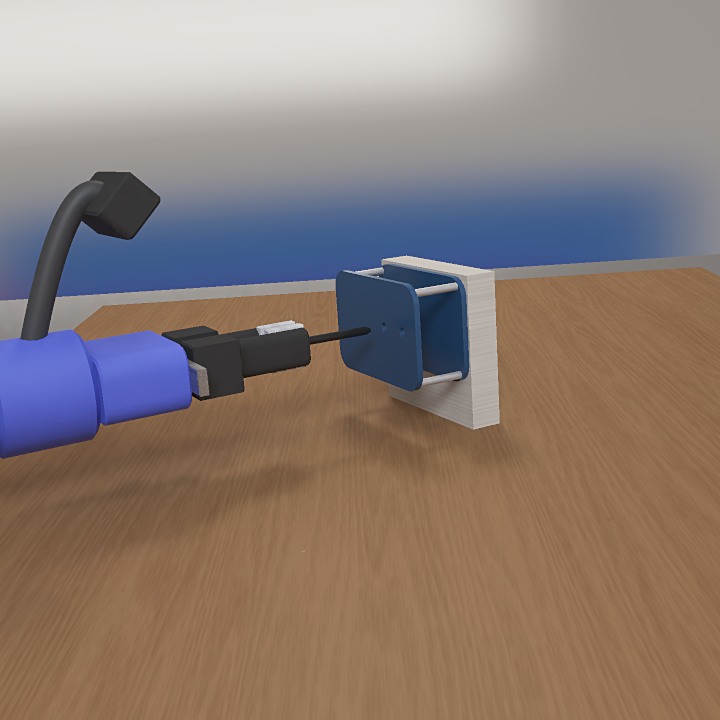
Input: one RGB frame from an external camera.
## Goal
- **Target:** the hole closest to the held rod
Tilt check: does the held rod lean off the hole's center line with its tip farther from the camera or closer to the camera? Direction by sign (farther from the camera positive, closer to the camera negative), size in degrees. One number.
0
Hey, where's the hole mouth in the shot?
(384, 327)
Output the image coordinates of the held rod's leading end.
(369, 329)
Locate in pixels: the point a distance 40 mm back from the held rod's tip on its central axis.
(313, 339)
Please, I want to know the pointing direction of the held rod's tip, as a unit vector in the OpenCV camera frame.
[0.87, -0.17, 0.46]
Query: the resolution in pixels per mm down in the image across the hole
1.6
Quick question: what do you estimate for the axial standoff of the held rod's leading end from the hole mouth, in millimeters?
11 mm
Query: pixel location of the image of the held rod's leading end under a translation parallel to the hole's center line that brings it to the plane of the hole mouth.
(384, 327)
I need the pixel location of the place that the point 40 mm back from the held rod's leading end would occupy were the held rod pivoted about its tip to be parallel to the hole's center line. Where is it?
(313, 340)
